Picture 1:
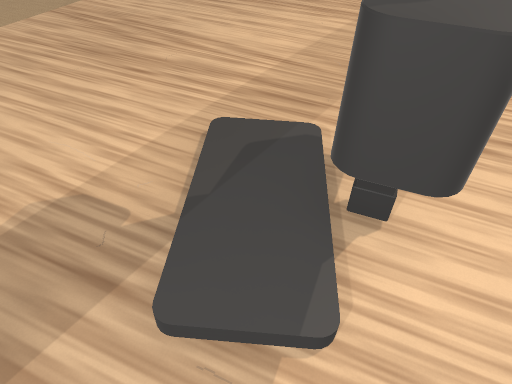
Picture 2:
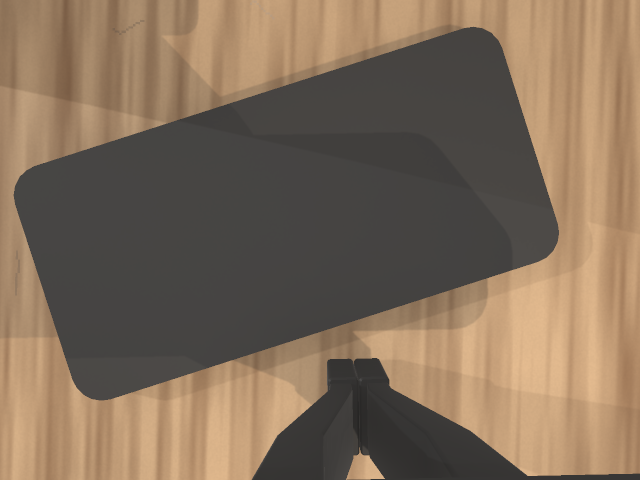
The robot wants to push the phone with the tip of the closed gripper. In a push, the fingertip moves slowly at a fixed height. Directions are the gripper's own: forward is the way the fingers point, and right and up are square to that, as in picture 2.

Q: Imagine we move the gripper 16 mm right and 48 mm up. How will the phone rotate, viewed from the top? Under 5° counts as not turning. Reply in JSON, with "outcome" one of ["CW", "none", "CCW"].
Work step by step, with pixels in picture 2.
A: The push goes from (353, 392) to (403, 238).
In picture 2, it goes mostly up.
The center of mass is at (288, 214).
The push's line passes right of the center of mass.
Pushing up, right of the center of mass, turns it counterclockwise.
Answer: {"outcome": "CCW"}

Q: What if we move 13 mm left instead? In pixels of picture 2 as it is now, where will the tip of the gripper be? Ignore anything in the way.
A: (312, 393)
